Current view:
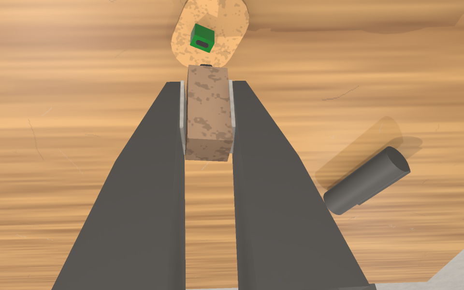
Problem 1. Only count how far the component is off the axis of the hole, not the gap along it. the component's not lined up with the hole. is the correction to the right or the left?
to the left

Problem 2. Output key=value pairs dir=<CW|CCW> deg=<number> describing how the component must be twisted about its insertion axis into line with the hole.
dir=CW deg=17.2

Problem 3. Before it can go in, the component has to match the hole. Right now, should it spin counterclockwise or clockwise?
clockwise

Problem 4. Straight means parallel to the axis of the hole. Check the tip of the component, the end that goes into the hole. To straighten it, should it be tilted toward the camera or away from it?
Away from it

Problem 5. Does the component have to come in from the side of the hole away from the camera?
Yes

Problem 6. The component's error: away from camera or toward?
Away from the camera.

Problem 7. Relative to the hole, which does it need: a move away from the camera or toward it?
toward

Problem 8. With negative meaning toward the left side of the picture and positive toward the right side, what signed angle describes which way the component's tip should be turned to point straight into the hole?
+2.1°

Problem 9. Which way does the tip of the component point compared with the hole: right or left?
Left

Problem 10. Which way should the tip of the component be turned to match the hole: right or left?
Right
